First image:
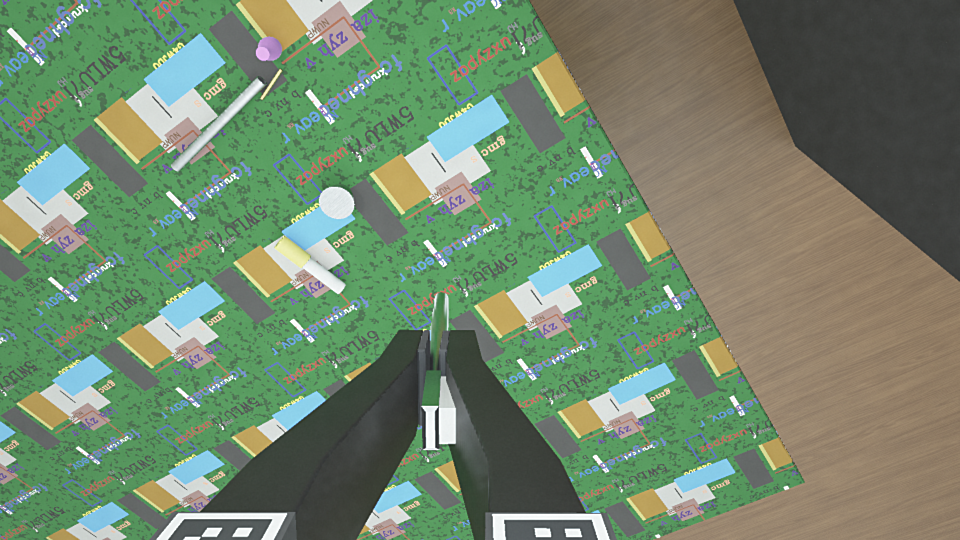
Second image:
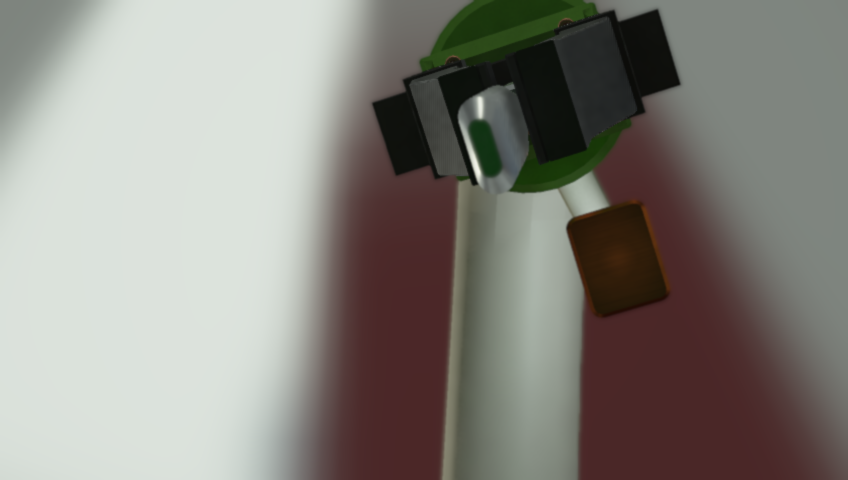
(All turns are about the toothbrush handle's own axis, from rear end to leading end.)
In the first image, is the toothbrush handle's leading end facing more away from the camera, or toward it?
Away
